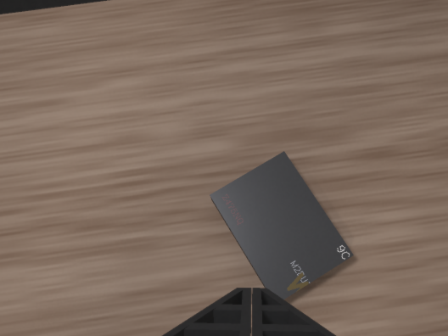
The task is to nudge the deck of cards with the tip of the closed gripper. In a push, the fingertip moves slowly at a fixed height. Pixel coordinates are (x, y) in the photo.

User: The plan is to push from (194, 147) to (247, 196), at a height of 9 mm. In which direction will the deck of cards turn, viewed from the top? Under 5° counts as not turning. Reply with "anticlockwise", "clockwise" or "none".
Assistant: none
